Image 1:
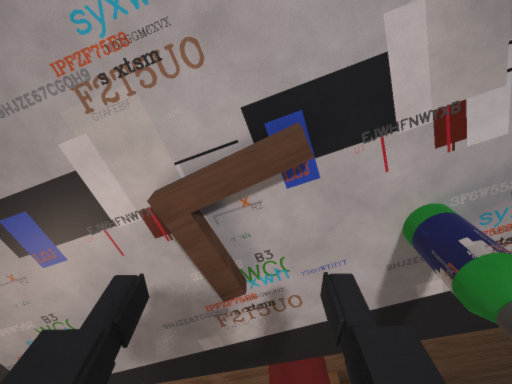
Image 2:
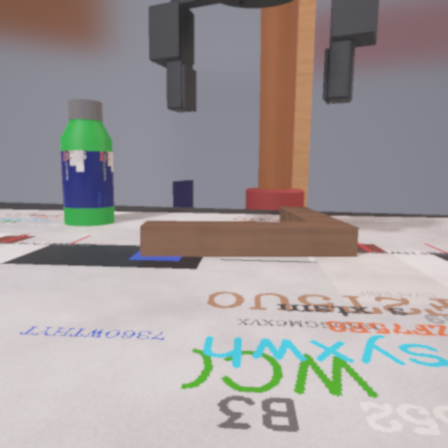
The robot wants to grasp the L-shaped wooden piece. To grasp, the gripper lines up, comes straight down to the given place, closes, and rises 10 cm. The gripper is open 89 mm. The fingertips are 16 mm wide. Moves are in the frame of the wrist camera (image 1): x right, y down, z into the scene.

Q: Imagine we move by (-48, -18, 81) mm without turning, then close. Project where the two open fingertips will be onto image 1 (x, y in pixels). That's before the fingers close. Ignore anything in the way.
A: (129, 227) and (238, 226)

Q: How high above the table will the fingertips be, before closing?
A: 7 mm

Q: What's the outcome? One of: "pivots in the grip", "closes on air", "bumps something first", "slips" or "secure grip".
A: secure grip

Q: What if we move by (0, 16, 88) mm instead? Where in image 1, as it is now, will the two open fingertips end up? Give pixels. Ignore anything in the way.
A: (190, 266) and (295, 266)

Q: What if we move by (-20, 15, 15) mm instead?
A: (123, 302) and (280, 301)

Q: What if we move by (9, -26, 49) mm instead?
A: (189, 223) and (317, 222)

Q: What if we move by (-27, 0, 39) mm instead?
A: (130, 263) and (265, 262)
